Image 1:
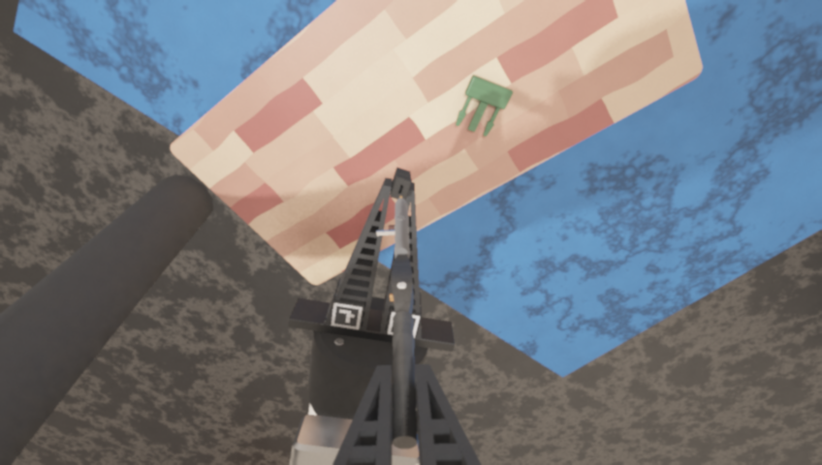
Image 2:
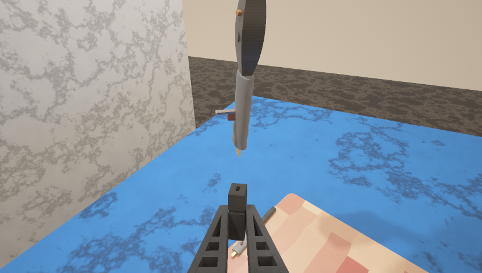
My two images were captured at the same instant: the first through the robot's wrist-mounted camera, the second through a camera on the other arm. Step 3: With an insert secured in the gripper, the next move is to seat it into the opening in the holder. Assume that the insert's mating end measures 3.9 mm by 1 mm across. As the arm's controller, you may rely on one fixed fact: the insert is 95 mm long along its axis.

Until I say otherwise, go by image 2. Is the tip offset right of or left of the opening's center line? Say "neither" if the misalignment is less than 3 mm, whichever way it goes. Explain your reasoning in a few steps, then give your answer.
Tip at (238, 153), opening at (238, 188)
Gap along the axis ≈ 15.8 mm
Pushed straight in, it lands at (238, 188)
Its miss has a component of 0.0 px left
Scale that way ≈ 2.35 px/mm
Offset = 0.0 / 2.35 = 0.0 mm
=> neither
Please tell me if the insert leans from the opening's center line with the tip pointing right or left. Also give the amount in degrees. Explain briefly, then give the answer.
Tip at (238, 153)
50 mm back along its center line: (250, 18)
If it were straight, that would be at (238, 17)
The difference has a component of 10.4 px right
At about 3.22 px/mm, that's 10.4 / 3.22 = 3.2 mm
Its tail end leans asin(3.2 / 50) = 4° that way, so its tip points left
=> Left, 4°
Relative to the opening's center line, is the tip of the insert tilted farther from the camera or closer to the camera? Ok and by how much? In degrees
Farther, 21°
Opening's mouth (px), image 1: (400, 189)
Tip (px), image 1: (401, 199)
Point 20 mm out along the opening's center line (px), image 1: (401, 201)
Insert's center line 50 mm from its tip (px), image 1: (402, 293)
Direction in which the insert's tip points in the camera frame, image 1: [-0.01, -0.67, 0.75]
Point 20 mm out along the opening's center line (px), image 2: (238, 143)
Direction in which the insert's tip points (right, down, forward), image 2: [-0.06, 0.79, 0.61]
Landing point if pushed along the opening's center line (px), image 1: (400, 189)
